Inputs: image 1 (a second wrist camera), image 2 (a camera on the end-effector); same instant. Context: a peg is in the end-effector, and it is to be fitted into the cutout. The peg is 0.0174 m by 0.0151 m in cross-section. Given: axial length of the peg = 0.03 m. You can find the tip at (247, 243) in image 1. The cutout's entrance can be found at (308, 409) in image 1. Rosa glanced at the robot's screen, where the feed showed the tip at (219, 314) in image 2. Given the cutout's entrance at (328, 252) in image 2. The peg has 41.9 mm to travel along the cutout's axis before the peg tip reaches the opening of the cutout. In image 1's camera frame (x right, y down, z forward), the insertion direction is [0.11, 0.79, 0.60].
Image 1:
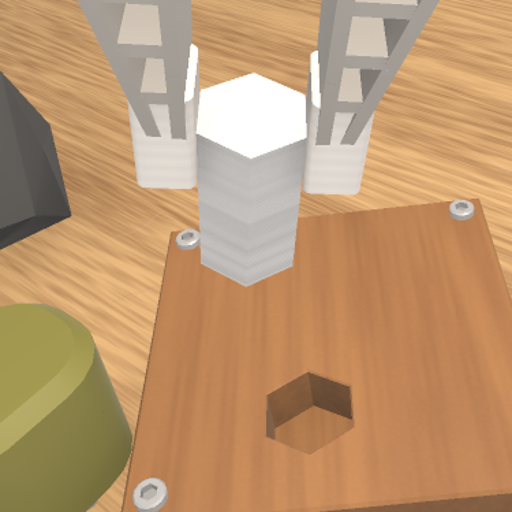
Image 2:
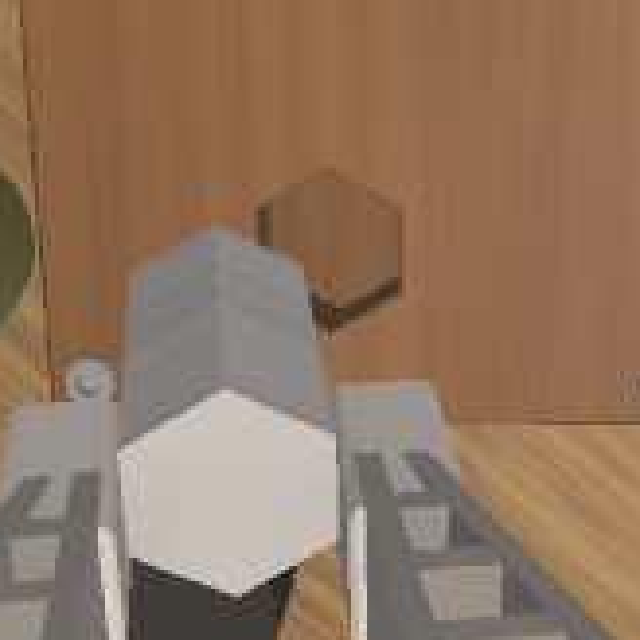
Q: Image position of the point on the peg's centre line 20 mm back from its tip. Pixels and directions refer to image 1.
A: (250, 162)
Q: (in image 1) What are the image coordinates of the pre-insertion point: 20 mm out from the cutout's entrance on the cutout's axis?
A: (295, 341)
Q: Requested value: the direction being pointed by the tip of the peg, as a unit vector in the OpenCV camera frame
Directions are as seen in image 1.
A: [-0.09, 0.67, 0.74]
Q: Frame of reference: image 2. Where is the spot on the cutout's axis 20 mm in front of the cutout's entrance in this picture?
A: (308, 291)
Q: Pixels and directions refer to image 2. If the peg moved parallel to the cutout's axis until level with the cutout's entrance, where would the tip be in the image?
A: (283, 227)
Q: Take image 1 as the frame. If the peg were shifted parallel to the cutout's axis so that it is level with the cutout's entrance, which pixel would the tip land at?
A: (282, 400)
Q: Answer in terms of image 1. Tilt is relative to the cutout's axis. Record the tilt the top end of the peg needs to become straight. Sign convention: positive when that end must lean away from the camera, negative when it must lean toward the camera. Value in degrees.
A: 13°
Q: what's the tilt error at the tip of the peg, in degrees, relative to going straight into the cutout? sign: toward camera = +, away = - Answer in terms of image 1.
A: -13°
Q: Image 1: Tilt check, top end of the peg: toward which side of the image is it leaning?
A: Right
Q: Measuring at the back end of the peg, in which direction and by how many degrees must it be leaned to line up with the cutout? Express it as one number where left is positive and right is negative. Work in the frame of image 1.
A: +9°
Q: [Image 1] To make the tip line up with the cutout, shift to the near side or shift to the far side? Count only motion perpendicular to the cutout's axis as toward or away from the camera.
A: near side
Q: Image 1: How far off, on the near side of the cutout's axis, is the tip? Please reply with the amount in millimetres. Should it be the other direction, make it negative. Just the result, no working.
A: -3.8
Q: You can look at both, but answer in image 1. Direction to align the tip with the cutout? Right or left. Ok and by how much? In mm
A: 4.7 mm right
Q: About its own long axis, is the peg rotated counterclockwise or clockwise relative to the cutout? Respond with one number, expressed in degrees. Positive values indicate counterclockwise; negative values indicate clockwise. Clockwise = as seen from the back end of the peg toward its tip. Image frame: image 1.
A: 0
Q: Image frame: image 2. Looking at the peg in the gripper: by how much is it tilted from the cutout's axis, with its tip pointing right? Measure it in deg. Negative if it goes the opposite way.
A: -11
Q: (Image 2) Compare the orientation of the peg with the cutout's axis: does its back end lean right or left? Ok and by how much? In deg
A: 11° right
